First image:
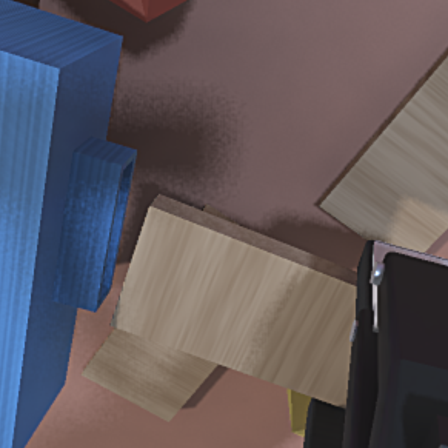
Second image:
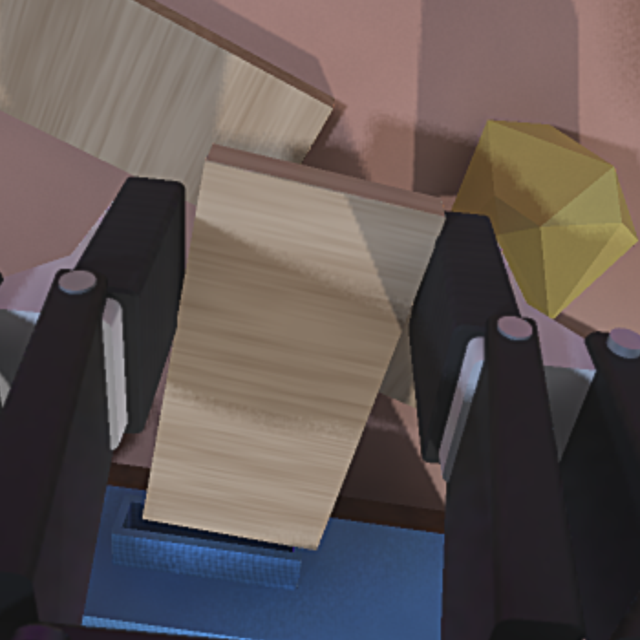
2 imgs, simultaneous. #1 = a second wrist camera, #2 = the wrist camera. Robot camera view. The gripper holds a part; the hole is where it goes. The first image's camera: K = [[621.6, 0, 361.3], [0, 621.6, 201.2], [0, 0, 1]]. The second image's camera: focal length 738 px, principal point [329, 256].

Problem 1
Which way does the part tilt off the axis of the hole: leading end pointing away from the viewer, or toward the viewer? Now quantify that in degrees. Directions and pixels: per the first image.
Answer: 3° toward

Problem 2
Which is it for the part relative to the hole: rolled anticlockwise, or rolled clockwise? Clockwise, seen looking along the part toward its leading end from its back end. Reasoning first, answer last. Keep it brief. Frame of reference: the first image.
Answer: Across its leading end, its midline runs from [114, 317] to [154, 199]
Matched to the hole, that would run from [113, 319] to [154, 198]
So it's rolled about 2° anticlockwise
Answer: anticlockwise

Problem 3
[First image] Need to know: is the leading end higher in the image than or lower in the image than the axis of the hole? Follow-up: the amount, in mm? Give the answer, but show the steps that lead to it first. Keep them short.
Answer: Leading end at [133, 261], hole at [115, 233]
Gap along the axis ≈ 6.2 mm
Pushed straight in, it lands at [108, 254]
Its miss has a component of 22.7 px toward the bottom of the picture
Scale that way ≈ 4.01 px/mm
Offset = 22.7 / 4.01 = 5.7 mm
Answer: 5.7 mm lower

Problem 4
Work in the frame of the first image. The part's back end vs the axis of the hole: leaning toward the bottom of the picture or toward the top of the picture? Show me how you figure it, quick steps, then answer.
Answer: Leading end at [133, 261]
50 mm back along its center line: [314, 329]
If it were straight, that would be at [321, 314]
The difference has a component of 17.0 px toward the bottom of the picture
At about 3.84 px/mm, that's 17.0 / 3.84 = 4.4 mm
Its back end leans asin(4.4 / 50) = 5° that way, so its leading end points toward the top of the picture
Answer: down
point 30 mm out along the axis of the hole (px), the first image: [231, 265]
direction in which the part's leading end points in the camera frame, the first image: [-0.91, -0.38, -0.17]
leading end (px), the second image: [232, 522]
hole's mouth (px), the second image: [211, 526]
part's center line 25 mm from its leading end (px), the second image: [253, 447]
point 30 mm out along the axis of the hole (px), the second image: [219, 435]
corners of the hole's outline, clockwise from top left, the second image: [130, 501], [297, 526], [294, 552], [121, 527]
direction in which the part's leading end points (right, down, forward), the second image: [-0.24, 0.81, 0.53]
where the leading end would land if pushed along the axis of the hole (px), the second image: [230, 540]

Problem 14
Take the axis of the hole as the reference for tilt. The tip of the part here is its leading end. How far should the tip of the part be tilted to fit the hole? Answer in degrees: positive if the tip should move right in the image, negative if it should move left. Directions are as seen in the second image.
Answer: +6°
